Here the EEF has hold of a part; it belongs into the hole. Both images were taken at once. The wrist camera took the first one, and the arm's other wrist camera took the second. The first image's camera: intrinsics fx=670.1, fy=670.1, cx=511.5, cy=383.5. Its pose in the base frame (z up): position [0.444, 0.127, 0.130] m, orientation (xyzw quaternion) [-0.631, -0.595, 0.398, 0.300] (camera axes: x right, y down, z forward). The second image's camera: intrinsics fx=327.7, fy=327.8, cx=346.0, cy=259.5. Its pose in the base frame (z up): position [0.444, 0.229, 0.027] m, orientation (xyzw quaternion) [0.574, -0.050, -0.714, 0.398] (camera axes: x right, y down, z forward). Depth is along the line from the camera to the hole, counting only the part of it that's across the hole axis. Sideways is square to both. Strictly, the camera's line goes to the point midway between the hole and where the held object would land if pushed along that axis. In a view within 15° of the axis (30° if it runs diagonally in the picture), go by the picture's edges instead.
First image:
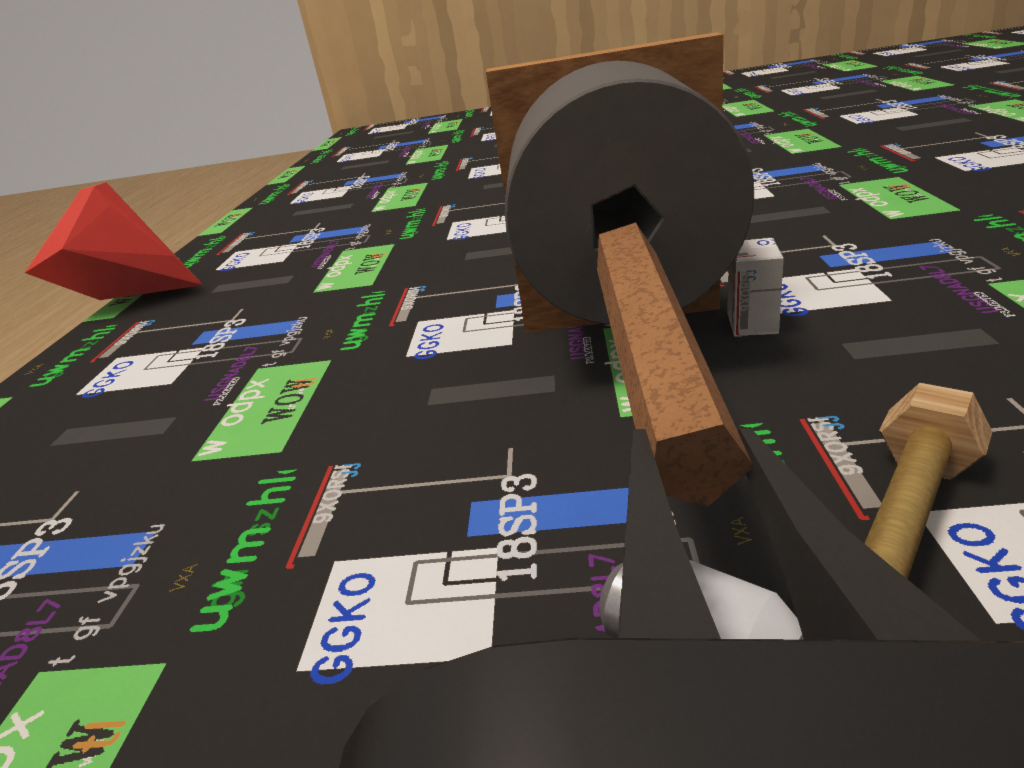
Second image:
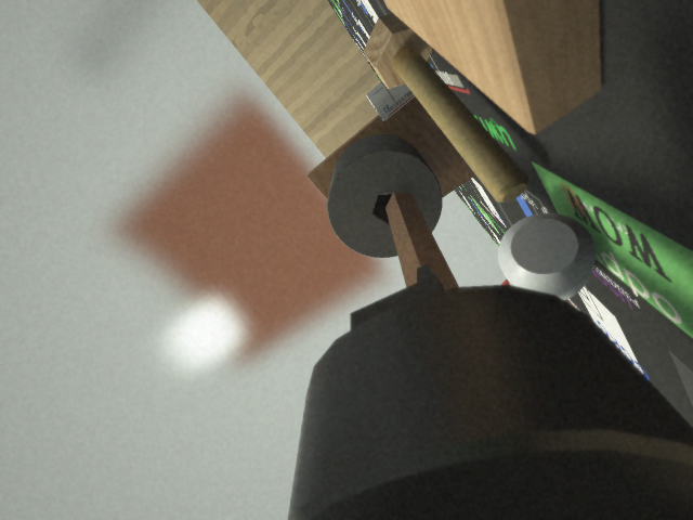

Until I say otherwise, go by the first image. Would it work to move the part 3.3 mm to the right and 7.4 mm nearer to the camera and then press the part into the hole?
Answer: Not yet. Twist the part 7° anticlockwise, as seen from its rear end. Then make that move, and push it straight in.
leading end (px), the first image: (623, 252)
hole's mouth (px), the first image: (624, 223)
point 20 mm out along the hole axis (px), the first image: (632, 244)
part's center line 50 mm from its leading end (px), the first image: (648, 322)
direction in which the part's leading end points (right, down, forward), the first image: [0.01, -0.53, 0.85]
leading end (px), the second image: (400, 204)
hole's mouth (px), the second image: (389, 208)
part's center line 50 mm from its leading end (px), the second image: (412, 237)
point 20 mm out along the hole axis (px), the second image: (391, 219)
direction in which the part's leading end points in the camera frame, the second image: [0.01, -0.49, 0.87]
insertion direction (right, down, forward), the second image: [0.02, -0.51, 0.86]
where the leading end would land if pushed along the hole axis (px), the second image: (399, 202)
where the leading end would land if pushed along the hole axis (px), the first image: (622, 248)
